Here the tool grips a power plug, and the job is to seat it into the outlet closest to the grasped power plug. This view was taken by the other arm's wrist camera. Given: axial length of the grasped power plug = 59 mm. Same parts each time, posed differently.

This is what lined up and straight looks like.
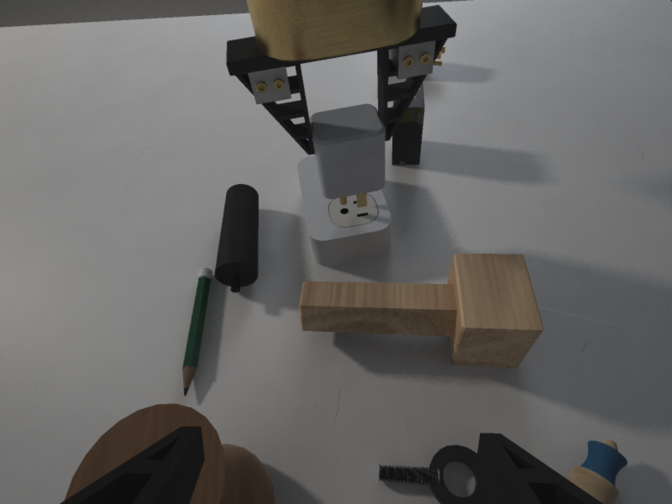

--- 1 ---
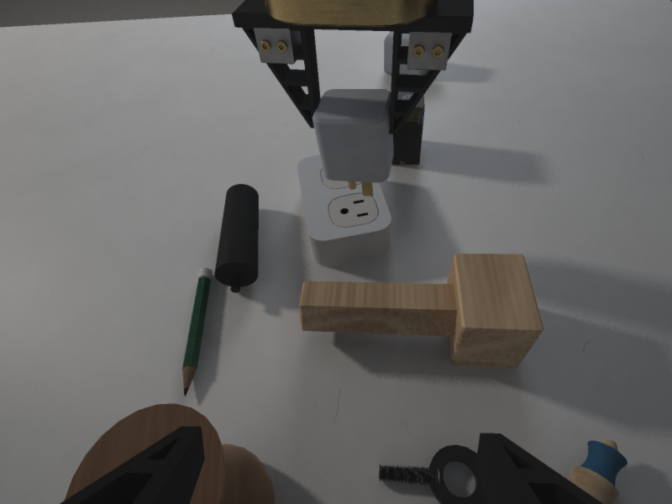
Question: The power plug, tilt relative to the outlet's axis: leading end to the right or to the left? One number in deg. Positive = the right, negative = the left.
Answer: 2

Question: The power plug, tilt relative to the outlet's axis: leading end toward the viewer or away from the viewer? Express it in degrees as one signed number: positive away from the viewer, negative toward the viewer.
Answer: 1

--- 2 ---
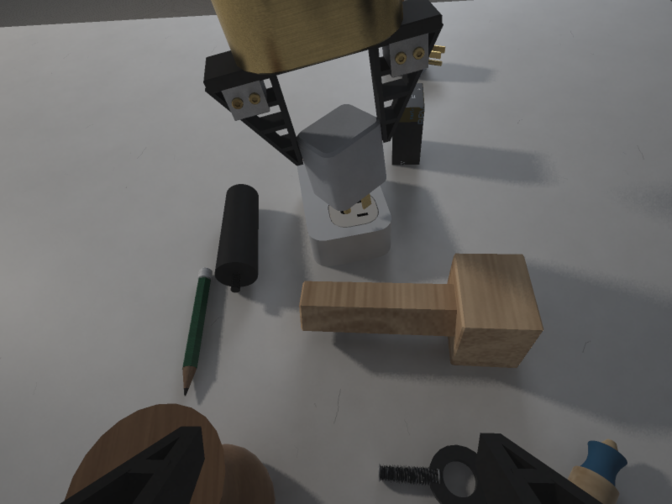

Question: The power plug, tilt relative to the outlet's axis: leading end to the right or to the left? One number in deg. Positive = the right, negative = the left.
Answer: 6

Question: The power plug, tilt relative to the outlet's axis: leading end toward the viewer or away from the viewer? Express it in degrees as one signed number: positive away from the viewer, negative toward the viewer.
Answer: 1

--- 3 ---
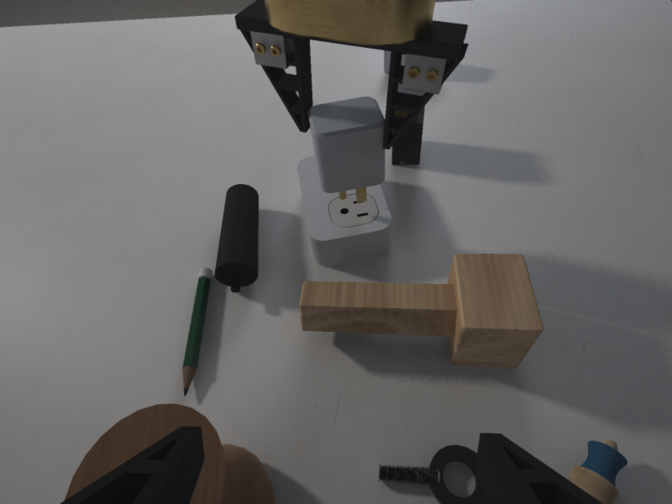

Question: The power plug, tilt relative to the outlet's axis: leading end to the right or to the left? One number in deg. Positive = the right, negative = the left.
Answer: 0

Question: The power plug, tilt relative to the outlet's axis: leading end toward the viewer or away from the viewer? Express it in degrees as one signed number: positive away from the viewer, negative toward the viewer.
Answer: 0
